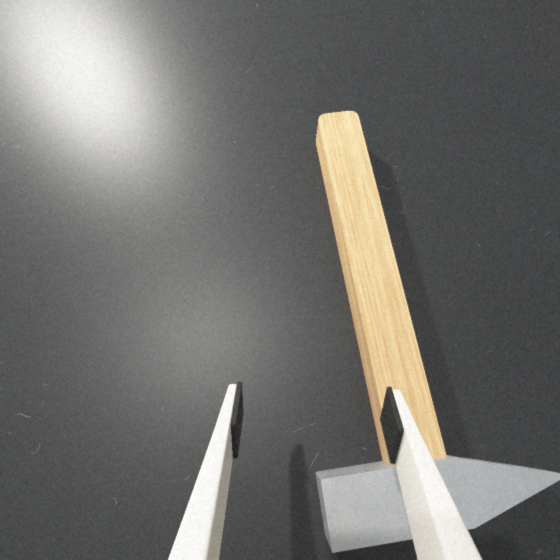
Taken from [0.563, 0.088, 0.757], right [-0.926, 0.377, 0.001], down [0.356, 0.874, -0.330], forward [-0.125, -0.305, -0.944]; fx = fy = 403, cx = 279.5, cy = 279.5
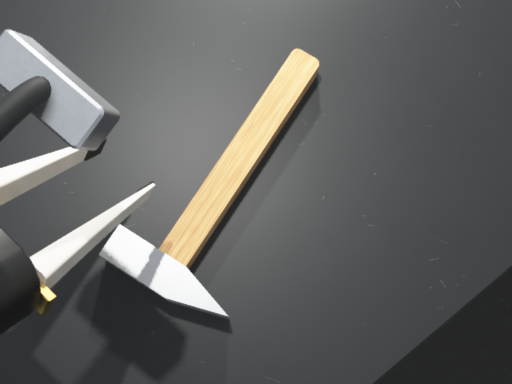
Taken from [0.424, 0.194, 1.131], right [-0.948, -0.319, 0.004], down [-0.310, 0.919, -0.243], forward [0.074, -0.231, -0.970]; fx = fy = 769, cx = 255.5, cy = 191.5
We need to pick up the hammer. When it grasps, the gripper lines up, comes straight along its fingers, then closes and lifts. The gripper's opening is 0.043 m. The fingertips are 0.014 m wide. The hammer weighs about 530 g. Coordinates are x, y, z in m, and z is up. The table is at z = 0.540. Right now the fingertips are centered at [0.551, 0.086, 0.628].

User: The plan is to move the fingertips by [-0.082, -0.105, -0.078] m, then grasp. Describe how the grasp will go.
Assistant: It swings in the fingers, since they grip too far from its center of mass.

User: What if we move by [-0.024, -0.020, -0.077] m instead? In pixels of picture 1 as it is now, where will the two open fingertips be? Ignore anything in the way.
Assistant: [286, 349] and [370, 351]

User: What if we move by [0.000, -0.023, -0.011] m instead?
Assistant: [222, 336] and [345, 340]

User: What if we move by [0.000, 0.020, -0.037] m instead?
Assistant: [270, 455] and [384, 459]

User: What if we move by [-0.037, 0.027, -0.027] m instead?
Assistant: [369, 433] and [489, 437]

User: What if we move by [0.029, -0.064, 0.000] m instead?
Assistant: [100, 254] and [224, 257]

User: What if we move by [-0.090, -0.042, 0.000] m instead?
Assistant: [433, 192] and [550, 195]

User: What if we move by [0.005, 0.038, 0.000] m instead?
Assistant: [274, 538] and [429, 544]
